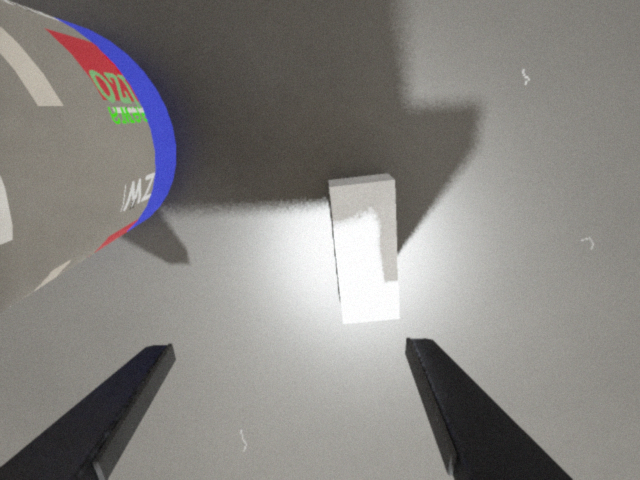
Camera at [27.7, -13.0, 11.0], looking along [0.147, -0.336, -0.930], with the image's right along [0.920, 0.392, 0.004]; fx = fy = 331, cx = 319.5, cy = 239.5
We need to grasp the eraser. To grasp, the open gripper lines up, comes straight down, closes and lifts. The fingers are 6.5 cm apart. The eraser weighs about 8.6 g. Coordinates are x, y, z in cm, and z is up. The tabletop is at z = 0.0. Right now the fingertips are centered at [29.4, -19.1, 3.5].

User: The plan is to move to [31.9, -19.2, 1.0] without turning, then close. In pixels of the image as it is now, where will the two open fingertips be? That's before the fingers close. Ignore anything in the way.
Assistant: [269, 329] and [448, 324]

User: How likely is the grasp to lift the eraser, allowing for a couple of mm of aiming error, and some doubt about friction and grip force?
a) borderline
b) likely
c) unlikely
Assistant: c
